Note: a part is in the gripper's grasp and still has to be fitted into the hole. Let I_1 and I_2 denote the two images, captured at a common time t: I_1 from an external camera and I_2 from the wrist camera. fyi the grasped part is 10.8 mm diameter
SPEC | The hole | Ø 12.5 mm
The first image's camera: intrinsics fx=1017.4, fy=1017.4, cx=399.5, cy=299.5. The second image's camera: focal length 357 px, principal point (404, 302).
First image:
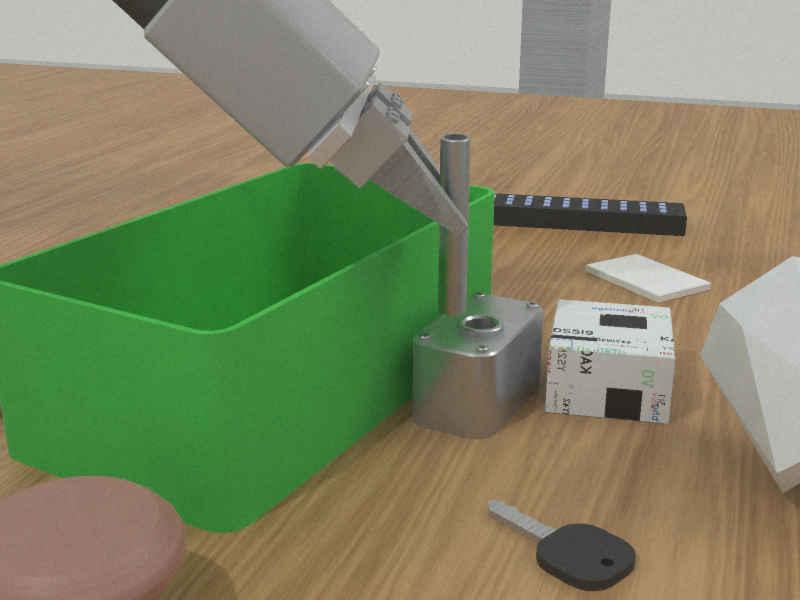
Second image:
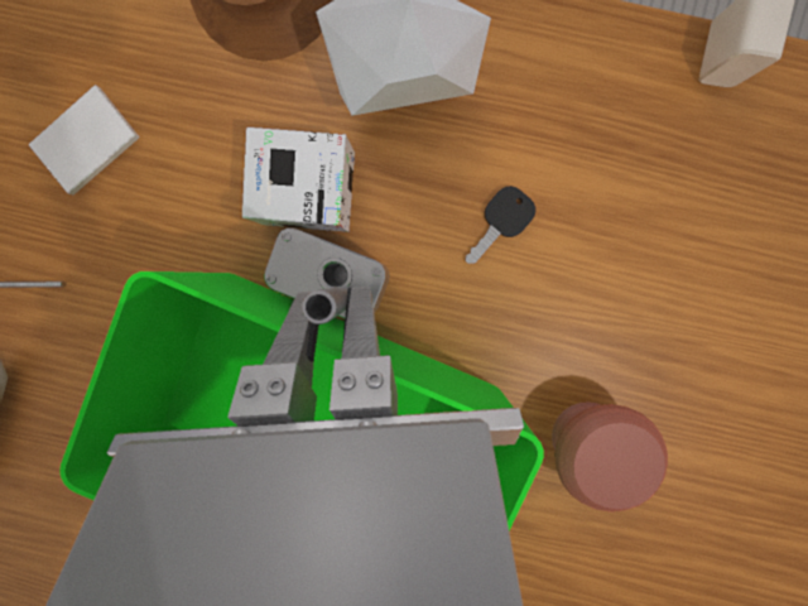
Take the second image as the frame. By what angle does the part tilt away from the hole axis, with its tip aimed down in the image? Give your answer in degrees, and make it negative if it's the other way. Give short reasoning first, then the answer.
Tip at (347, 296)
50 mm back along its center line: (329, 303)
If it were straight, that would be at (321, 303)
The difference has a component of 0.5 px up in the image
At about 2.75 px/mm, that's 0.5 / 2.75 = 0.2 mm
Its rear end leans asin(0.2 / 50) = 0° that way
Final answer: 0
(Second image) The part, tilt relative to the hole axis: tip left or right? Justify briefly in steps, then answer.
Tip at (347, 296)
50 mm back along its center line: (329, 303)
If it were straight, that would be at (321, 303)
The difference has a component of 7.2 px right
At about 2.74 px/mm, that's 7.2 / 2.74 = 2.6 mm
Its rear end leans asin(2.6 / 50) = 3° that way, so its tip points left
Final answer: Left
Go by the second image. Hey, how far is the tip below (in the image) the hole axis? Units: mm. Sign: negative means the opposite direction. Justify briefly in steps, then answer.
Tip at (347, 296), hole at (334, 275)
Gap along the axis ≈ 8.2 mm
Pushed straight in, it lands at (350, 295)
Its miss has a component of 20.6 px down in the image
Scale that way ≈ 1.91 px/mm
Offset = 20.6 / 1.91 = 10.8 mm
Final answer: 10.8
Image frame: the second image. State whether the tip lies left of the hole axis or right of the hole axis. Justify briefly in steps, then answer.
Tip at (347, 296), hole at (334, 275)
Gap along the axis ≈ 8.2 mm
Pushed straight in, it lands at (350, 295)
Its miss has a component of 16.2 px right
Scale that way ≈ 1.9 px/mm
Offset = 16.2 / 1.9 = 8.5 mm
Final answer: Right
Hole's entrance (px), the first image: (480, 322)
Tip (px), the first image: (452, 309)
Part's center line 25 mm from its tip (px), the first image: (453, 248)
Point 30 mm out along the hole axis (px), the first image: (483, 249)
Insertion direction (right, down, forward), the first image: [0.00, 0.93, 0.36]
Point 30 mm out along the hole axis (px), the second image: (318, 274)
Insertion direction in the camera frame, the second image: [0.03, -0.07, 1.00]
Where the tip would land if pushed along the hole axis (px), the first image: (451, 329)
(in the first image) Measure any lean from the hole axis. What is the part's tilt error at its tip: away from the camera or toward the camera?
The tip is off by 3° away from the camera.
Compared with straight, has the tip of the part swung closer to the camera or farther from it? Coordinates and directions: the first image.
farther
